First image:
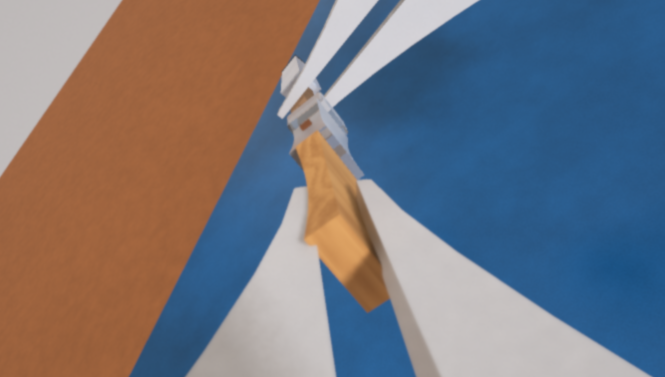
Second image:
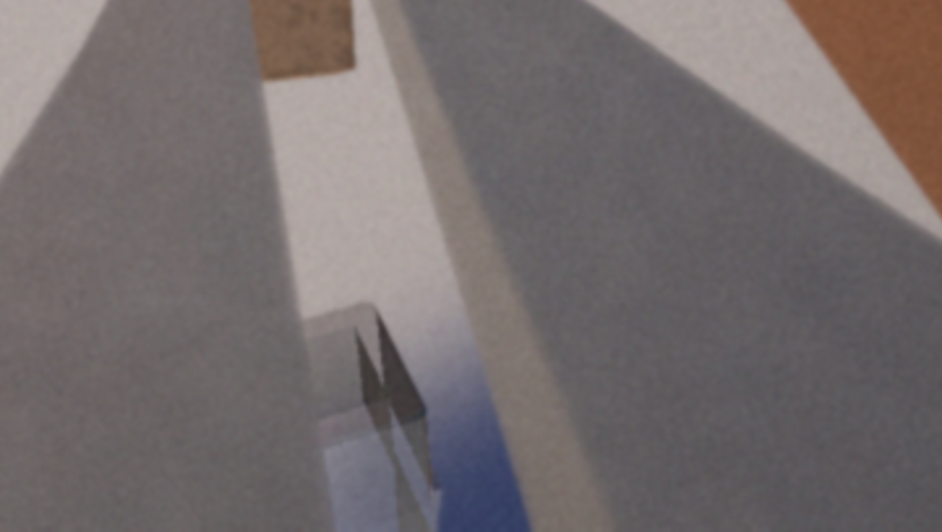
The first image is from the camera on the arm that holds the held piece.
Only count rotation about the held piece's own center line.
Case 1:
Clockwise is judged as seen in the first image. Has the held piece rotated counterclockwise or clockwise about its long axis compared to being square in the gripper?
counterclockwise
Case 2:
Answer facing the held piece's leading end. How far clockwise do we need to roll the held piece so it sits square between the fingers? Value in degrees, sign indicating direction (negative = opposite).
-31
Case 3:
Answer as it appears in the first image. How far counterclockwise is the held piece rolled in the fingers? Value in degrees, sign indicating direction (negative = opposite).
31
